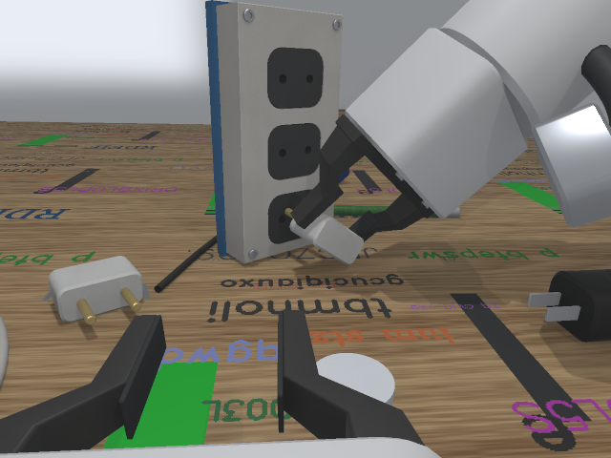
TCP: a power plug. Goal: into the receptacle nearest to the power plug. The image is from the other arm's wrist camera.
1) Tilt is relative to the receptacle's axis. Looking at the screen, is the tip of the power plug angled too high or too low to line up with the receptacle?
Too high
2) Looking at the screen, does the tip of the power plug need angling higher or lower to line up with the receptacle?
Lower
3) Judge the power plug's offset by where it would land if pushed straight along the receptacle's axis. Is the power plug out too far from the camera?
Yes
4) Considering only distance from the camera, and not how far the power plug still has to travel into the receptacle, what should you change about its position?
Move it closer to the camera
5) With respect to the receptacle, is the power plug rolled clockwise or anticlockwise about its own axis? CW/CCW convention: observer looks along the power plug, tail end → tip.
Clockwise
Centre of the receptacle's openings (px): (294, 216)
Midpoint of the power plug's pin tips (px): (297, 217)
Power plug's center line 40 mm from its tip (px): (337, 240)
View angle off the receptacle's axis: 42 degrees
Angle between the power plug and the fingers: 69 degrees
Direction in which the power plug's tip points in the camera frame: [-0.57, -0.34, 0.74]
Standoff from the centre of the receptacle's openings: 1 mm
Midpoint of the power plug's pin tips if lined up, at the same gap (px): (295, 216)
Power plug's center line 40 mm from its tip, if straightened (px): (341, 236)
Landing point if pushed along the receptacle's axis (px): (296, 217)
